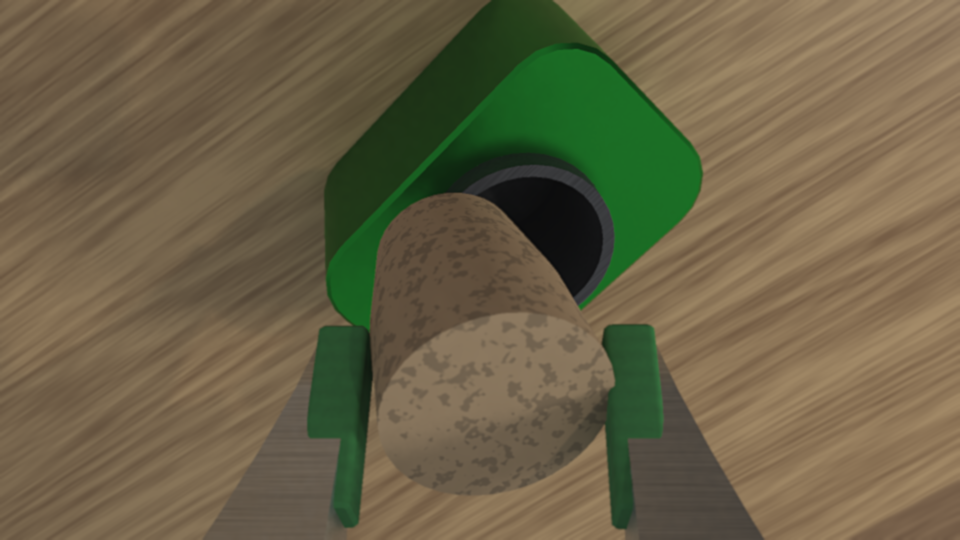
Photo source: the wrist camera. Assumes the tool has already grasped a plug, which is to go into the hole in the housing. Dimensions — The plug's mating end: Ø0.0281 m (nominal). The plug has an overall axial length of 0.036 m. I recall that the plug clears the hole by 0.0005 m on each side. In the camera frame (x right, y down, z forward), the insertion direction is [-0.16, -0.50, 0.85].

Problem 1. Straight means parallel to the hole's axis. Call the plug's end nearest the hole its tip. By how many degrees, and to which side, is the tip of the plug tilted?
2° to the left
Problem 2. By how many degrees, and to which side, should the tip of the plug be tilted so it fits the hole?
2° to the right
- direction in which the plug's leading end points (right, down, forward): [-0.21, -0.55, 0.81]
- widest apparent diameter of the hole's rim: 163 px
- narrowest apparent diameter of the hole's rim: 138 px
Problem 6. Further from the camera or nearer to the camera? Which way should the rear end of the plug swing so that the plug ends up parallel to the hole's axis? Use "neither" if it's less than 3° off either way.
nearer
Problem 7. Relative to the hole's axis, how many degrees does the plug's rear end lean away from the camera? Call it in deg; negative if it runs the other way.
4
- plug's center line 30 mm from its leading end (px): [488, 380]
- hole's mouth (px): [524, 251]
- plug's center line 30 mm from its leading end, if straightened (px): [478, 370]
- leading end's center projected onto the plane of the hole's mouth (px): [436, 213]
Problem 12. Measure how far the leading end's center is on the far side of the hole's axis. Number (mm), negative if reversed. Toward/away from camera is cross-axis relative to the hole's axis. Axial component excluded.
-13
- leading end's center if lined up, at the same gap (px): [542, 294]
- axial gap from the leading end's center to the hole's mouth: 15 mm
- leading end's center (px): [447, 255]
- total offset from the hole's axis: 18 mm
